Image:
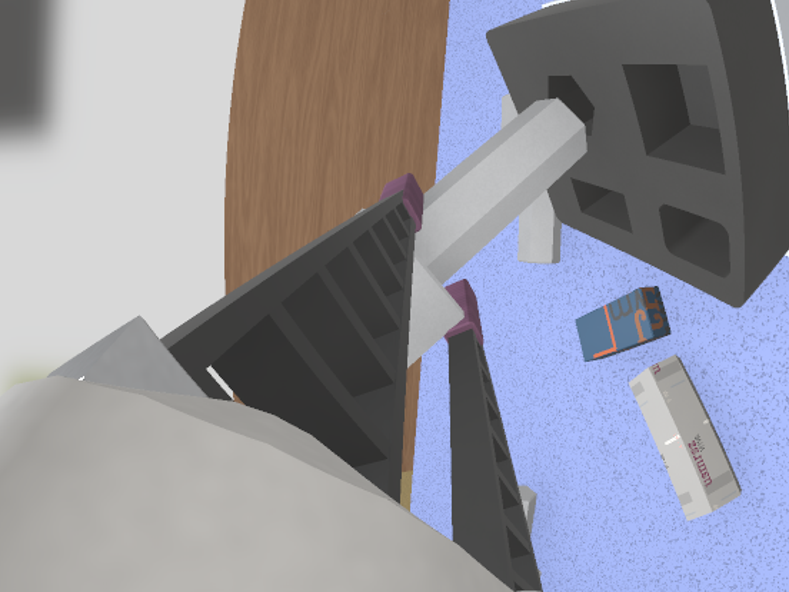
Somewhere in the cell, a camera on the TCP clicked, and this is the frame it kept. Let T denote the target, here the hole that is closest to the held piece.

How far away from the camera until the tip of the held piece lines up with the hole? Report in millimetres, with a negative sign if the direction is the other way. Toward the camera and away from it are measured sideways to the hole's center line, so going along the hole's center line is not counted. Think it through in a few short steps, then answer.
Tip at (563, 124), hole at (569, 105)
Gap along the axis ≈ 8.9 mm
Pushed straight in, it lands at (581, 113)
Its miss has a component of 5.7 px toward the camera
Scale that way ≈ 1.55 px/mm
Offset = 5.7 / 1.55 = 3.7 mm
Answer: 3.7

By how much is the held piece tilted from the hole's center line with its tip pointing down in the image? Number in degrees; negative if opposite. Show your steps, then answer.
Tip at (563, 124)
50 mm back along its center line: (456, 218)
If it were straight, that would be at (441, 196)
The difference has a component of 25.9 px down in the image
At about 3.27 px/mm, that's 25.9 / 3.27 = 7.9 mm
Its rear end leans asin(7.9 / 50) = 9° that way, so its tip points up in the image
Answer: -9

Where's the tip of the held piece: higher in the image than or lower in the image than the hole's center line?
Lower

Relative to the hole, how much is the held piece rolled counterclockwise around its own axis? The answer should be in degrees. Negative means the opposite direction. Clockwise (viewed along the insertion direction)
5
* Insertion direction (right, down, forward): [0.84, -0.53, 0.14]
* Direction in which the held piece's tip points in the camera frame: [0.74, -0.66, 0.12]
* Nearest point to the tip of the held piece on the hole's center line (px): (551, 115)
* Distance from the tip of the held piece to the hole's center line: 5.9 mm
